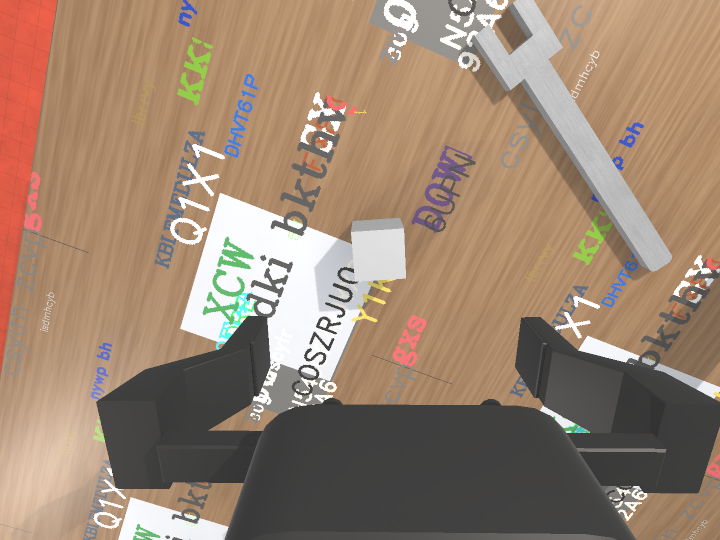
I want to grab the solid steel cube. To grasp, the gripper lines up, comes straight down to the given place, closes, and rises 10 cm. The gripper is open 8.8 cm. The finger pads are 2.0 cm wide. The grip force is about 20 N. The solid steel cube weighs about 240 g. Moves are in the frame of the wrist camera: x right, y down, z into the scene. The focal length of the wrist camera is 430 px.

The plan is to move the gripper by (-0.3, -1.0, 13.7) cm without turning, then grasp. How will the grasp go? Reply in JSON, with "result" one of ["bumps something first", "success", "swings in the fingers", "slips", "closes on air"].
{"result": "closes on air"}

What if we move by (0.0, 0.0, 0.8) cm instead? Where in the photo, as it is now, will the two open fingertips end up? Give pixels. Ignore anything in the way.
(273, 338) and (510, 338)

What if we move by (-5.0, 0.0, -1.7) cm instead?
(99, 350) and (378, 351)

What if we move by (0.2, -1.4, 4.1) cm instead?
(294, 294) and (489, 294)

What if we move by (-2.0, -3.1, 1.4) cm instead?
(225, 255) and (453, 256)
